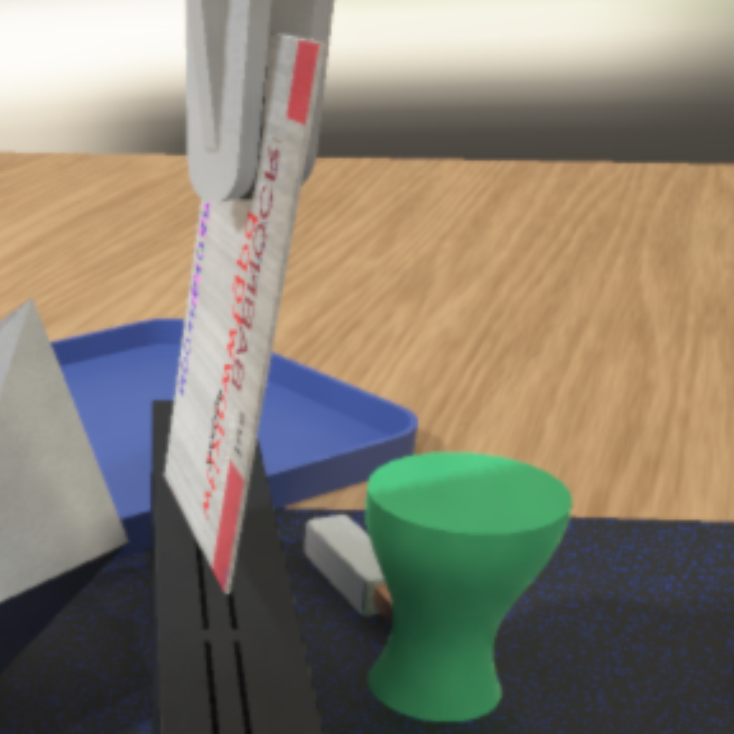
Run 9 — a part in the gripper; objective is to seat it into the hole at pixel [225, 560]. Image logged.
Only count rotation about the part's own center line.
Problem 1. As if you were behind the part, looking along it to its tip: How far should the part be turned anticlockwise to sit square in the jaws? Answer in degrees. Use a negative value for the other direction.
28
